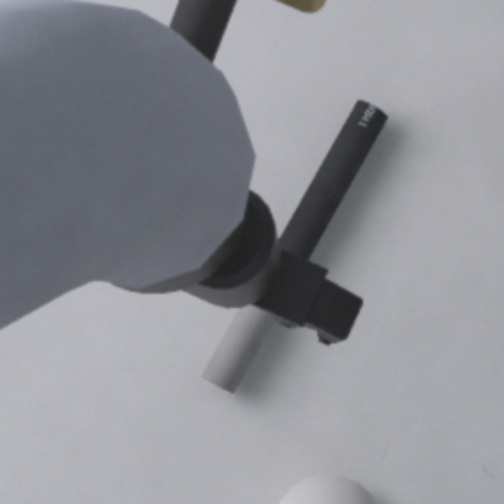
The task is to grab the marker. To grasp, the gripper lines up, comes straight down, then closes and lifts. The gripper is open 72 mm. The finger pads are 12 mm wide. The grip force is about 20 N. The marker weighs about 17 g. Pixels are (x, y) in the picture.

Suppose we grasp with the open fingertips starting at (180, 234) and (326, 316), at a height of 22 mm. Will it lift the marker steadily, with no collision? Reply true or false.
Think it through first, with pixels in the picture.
Way in: clear.
Between the pads: nothing. They close 6 mm short of it.
Answer: false
